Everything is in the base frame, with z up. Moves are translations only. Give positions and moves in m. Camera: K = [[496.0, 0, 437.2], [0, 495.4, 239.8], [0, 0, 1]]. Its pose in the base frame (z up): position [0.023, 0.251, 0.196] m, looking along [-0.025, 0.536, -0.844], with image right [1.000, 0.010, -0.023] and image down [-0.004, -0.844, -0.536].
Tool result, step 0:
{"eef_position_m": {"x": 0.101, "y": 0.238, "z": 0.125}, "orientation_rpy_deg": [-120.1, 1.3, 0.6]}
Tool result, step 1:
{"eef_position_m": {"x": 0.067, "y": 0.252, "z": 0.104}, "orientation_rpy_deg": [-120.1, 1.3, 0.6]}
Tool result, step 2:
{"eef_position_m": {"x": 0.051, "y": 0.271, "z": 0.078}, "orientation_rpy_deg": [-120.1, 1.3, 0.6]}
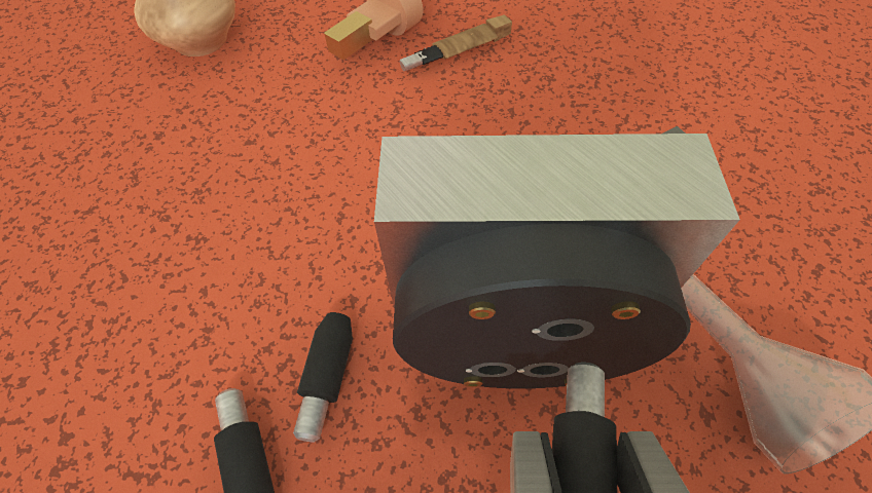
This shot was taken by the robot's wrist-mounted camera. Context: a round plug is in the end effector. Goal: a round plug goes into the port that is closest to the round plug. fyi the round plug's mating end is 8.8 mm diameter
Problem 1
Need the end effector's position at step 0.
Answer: {"x": 0.101, "y": 0.238, "z": 0.125}

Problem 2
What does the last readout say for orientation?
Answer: [-120.1, 1.3, 0.6]

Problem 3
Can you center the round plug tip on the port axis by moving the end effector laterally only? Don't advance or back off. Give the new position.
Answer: {"x": 0.047, "y": 0.271, "z": 0.078}
